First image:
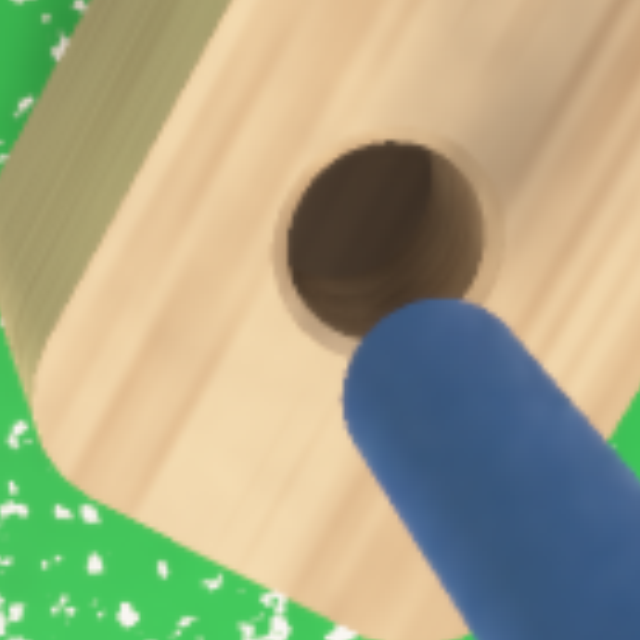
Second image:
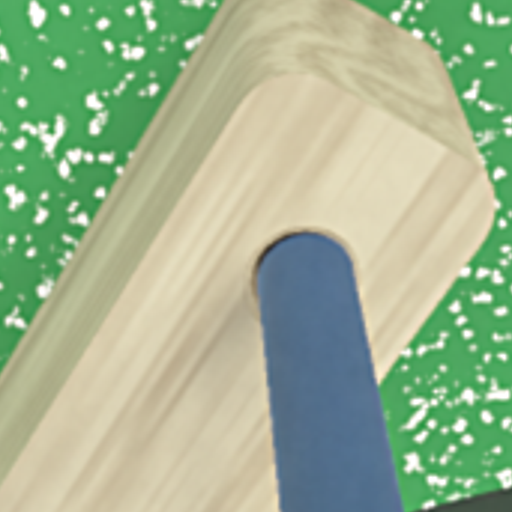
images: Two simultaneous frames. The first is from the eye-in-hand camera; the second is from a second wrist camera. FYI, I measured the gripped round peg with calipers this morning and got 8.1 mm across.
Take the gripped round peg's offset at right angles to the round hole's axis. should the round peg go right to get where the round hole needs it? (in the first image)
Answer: no
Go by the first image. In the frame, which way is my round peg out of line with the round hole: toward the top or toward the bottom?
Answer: bottom
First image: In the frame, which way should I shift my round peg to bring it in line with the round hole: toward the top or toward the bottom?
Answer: top
